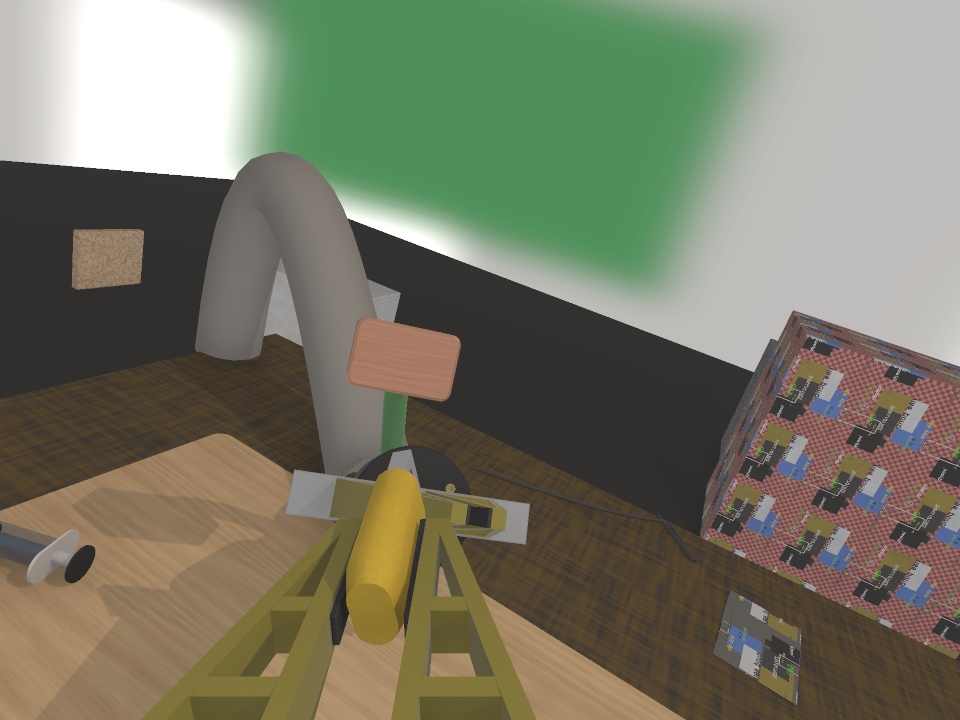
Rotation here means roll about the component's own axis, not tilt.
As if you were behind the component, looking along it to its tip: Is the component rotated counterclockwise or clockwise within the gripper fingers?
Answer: Counterclockwise
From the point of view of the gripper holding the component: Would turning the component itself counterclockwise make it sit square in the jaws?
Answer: No
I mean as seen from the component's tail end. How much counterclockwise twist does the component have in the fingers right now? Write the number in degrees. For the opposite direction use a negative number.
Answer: 11
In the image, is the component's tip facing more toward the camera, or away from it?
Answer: Away
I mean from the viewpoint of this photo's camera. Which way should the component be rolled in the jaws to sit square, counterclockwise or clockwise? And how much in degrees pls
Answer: Clockwise, 11°
